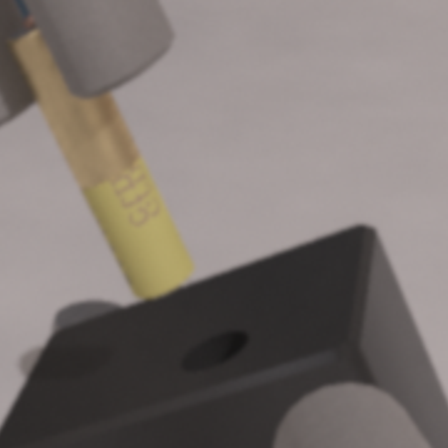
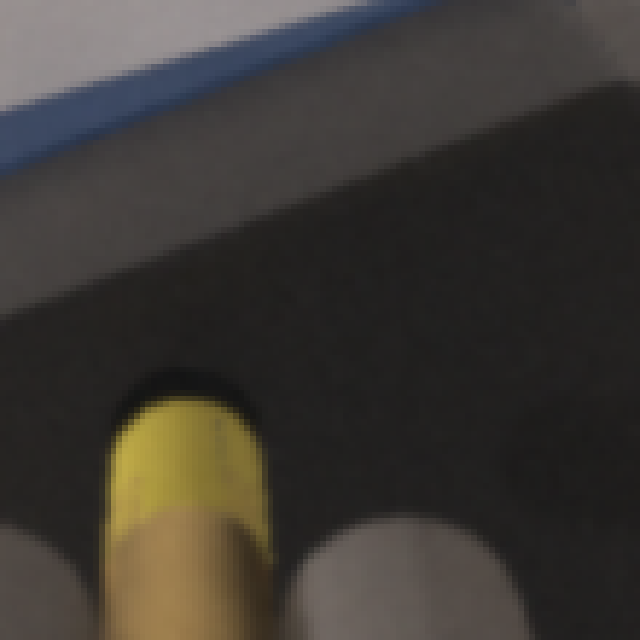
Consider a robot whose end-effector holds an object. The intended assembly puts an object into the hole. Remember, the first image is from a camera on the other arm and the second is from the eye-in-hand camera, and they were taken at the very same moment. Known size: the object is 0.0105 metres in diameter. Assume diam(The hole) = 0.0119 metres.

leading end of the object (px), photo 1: (164, 282)
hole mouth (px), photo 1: (214, 351)
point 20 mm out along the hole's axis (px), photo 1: (162, 244)
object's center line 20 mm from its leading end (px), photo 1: (109, 169)
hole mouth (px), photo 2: (185, 439)
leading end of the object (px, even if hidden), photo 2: (186, 468)
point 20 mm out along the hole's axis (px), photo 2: (186, 540)
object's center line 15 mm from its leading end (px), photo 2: (187, 552)
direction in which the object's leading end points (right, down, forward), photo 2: [0.00, -0.41, 0.91]
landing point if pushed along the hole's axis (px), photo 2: (186, 397)
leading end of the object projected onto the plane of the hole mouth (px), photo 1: (204, 362)

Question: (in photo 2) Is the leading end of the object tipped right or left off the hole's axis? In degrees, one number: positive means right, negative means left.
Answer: 0

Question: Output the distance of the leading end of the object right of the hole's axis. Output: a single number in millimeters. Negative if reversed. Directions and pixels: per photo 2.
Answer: 0.1

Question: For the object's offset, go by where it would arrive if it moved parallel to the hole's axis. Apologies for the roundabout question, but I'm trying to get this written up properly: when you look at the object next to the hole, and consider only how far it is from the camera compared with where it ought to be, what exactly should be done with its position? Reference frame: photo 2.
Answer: Move it farther from the camera
